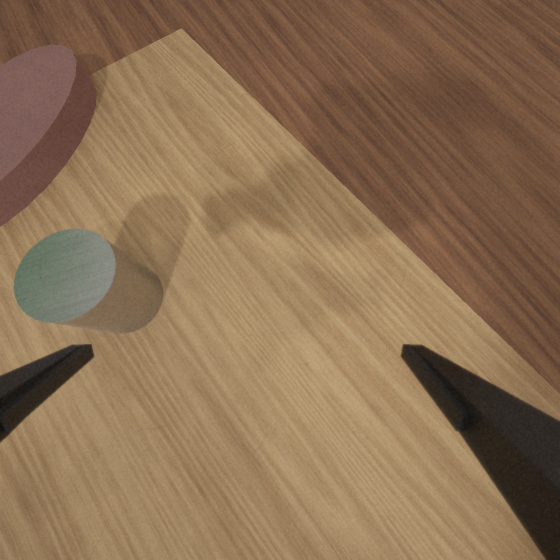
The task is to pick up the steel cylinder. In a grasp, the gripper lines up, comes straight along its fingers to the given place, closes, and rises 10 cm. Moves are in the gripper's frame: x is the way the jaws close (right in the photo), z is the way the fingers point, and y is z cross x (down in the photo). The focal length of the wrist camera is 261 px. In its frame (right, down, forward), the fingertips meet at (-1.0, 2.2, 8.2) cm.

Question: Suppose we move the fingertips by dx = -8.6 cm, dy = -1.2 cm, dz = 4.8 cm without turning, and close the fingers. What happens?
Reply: It's held firmly, and lifts cleanly.

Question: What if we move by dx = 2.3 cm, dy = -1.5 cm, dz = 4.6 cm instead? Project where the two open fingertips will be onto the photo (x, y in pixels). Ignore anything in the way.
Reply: (202, 265) and (409, 266)

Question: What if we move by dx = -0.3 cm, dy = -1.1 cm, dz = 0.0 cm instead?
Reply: (76, 318) and (397, 318)

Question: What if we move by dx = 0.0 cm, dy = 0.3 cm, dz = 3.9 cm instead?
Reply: (152, 307) and (362, 307)

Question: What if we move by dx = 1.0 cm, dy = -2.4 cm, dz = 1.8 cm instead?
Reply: (140, 260) and (415, 260)
